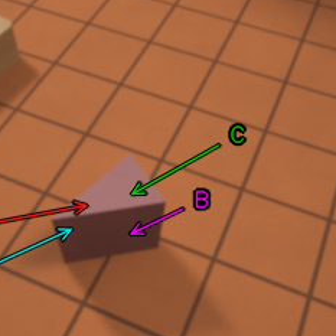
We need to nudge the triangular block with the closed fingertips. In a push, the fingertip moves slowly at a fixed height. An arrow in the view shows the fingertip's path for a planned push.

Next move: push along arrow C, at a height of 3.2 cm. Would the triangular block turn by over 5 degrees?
No.
